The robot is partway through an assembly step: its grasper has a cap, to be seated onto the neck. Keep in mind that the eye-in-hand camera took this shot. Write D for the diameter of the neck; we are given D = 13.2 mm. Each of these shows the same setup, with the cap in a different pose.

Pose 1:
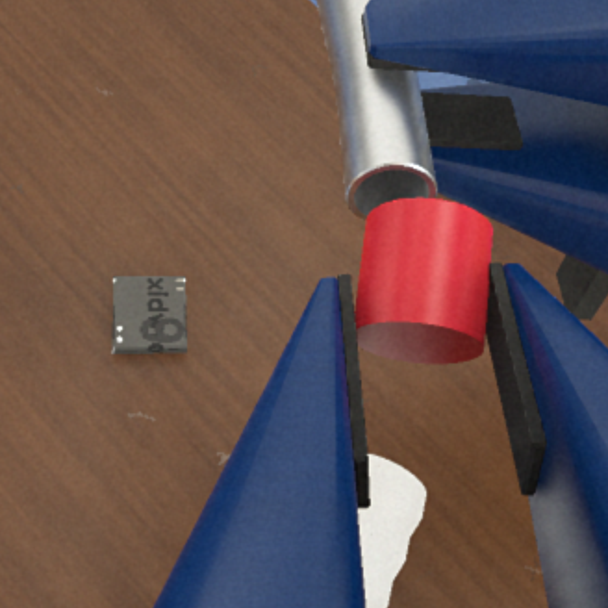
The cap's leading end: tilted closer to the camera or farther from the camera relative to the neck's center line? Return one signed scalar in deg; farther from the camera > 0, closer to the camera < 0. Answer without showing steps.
-14
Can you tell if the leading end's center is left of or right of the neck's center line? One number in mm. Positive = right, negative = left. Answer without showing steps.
+4.6
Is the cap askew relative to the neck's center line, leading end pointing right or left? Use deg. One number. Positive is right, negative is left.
+13
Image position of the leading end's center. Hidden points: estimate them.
(429, 225)

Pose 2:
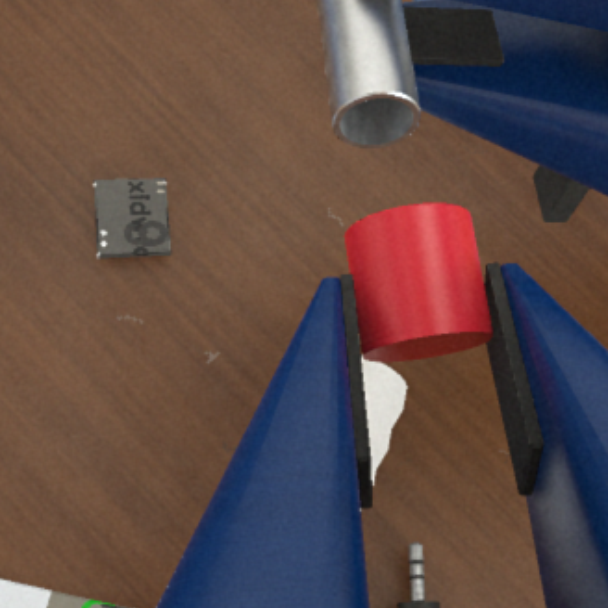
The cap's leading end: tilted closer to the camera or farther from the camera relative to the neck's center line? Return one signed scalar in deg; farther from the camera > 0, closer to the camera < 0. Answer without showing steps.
-14
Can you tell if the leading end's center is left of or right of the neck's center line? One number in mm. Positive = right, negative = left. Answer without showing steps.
+2.0
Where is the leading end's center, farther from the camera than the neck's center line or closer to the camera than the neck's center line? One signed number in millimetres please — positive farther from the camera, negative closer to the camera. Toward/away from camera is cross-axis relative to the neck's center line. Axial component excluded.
+0.4
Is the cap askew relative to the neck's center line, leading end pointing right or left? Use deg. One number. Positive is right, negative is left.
-1
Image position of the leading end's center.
(406, 225)

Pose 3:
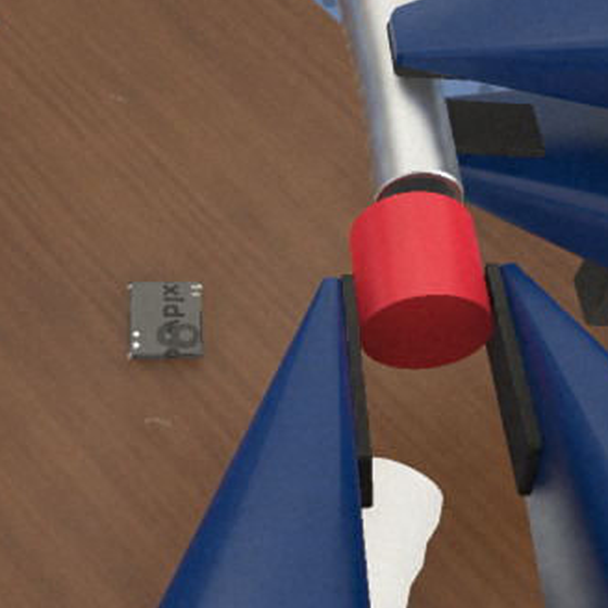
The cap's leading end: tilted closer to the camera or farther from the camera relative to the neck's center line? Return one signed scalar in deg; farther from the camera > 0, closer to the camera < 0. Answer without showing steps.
0
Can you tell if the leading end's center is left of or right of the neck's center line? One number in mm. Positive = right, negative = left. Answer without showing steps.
-1.7
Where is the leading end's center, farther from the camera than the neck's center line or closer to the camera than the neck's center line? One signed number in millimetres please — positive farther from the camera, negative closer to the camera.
+0.4
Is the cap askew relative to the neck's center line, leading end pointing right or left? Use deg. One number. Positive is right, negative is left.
0
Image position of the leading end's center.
(410, 232)

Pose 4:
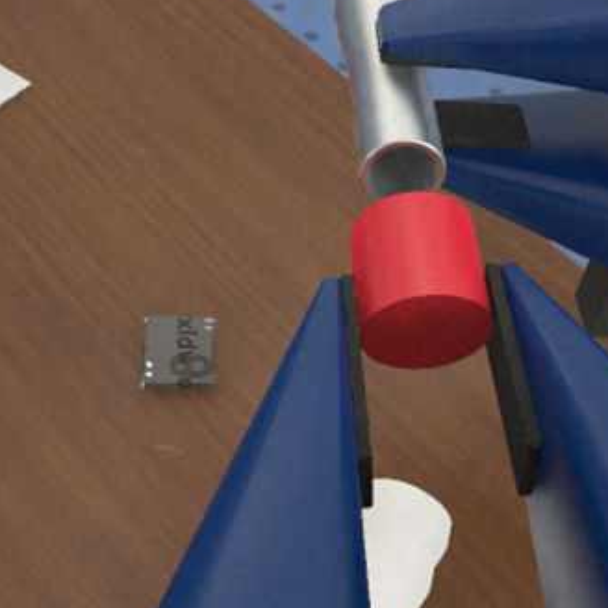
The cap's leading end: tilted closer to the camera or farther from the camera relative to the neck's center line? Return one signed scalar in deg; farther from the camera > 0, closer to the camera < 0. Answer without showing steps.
-7
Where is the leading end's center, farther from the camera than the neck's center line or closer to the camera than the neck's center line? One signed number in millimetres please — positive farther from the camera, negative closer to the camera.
+0.2
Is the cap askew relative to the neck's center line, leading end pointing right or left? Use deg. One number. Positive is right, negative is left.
0
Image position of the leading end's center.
(410, 232)

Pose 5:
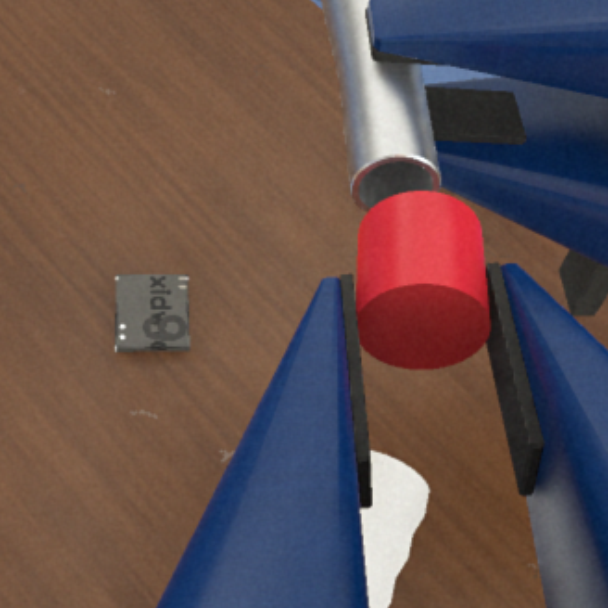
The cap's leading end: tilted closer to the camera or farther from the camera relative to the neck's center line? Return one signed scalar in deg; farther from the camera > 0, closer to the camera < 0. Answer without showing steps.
+7
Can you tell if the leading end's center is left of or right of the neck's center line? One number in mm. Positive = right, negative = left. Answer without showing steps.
+2.4
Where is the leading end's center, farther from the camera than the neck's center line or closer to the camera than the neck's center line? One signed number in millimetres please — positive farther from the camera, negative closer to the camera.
+3.8
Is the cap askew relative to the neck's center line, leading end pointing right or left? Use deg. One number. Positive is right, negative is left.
+5
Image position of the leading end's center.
(419, 235)

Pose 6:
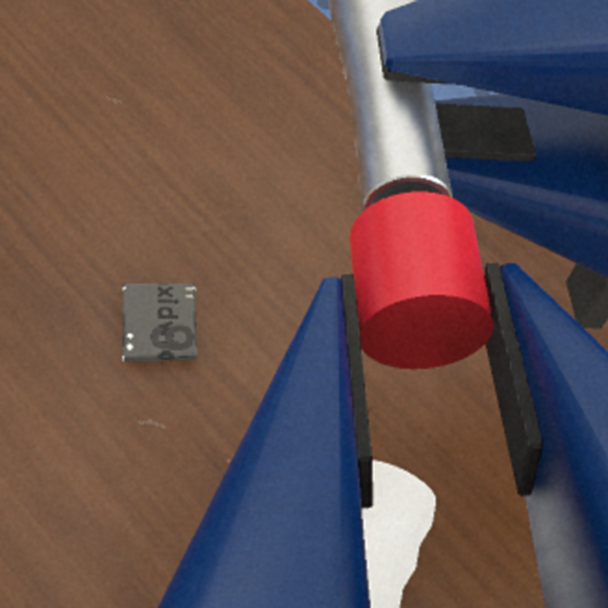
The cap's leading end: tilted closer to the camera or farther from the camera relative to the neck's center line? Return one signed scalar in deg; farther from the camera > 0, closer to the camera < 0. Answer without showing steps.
0
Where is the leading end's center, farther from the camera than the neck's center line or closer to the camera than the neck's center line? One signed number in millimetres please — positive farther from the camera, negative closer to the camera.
+0.1
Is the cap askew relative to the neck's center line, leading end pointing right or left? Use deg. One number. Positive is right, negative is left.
0
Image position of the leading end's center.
(411, 232)

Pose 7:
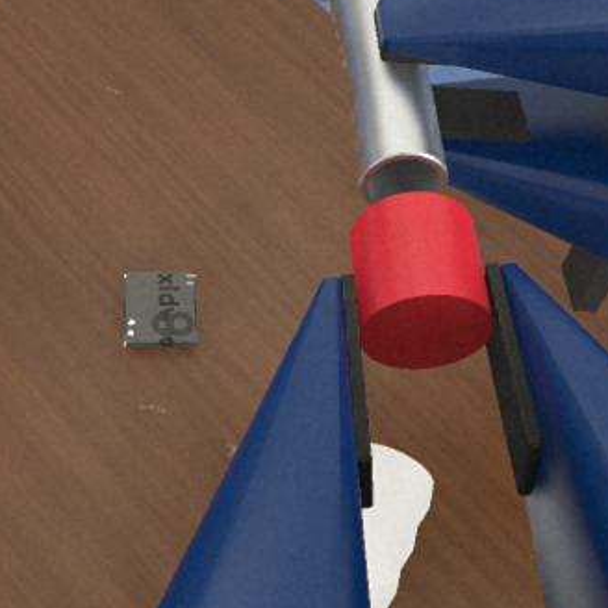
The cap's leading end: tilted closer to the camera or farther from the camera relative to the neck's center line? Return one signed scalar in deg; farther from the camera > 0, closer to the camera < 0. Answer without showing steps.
0
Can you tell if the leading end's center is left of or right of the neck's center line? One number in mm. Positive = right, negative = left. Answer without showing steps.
0.0
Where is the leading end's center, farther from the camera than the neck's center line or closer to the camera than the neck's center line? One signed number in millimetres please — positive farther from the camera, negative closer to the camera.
0.0
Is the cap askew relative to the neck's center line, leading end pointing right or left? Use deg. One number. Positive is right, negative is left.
0
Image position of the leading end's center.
(410, 232)

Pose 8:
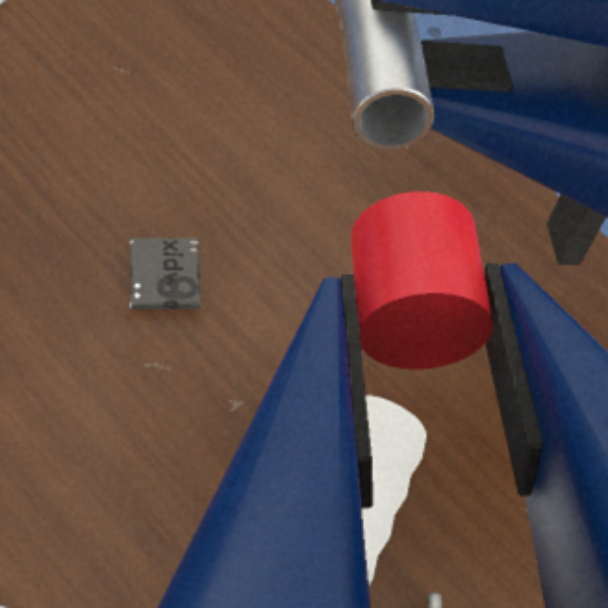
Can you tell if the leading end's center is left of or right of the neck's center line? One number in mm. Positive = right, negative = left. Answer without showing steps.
+0.3
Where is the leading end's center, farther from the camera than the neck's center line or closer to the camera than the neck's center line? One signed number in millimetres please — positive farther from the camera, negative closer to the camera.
-1.5
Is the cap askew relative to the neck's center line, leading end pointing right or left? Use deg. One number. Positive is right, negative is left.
+1
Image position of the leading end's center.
(412, 232)
